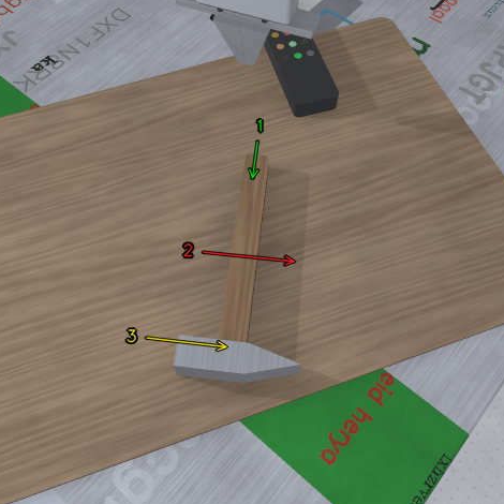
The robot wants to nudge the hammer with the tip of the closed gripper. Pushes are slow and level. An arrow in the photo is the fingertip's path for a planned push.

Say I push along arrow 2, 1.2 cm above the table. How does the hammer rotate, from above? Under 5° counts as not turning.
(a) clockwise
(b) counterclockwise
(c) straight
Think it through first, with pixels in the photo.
The push goes from (203, 252) to (293, 261).
In the photo, it goes mostly right.
The center of mass is at (228, 346).
The push's line passes above the center of mass.
Pushing right, above the center of mass, turns it clockwise.
Answer: a
